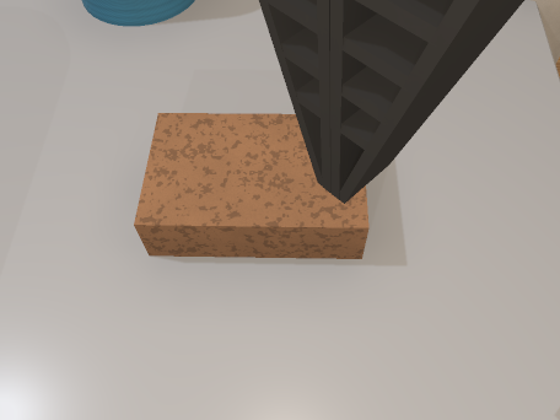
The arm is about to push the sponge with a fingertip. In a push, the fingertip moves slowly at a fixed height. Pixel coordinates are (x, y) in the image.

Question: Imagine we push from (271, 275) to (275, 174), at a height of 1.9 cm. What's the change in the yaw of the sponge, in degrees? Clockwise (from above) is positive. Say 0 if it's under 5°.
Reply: -25
